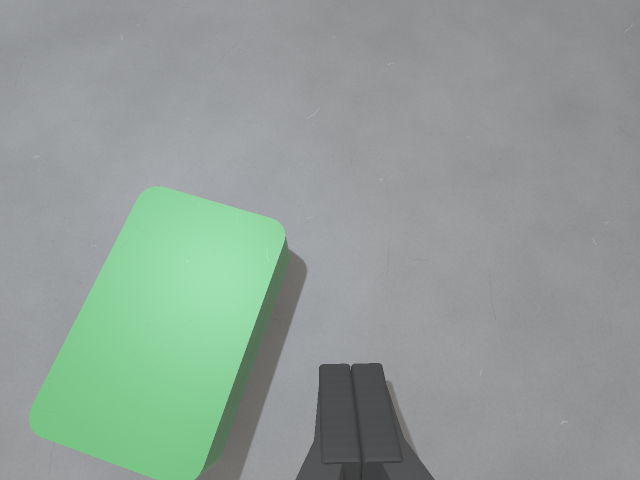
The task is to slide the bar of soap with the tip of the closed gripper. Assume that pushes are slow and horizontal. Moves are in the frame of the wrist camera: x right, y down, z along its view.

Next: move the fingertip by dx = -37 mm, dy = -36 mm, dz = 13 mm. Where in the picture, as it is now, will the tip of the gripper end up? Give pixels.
[239, 261]

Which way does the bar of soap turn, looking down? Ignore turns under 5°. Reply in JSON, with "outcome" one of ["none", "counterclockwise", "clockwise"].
{"outcome": "counterclockwise"}
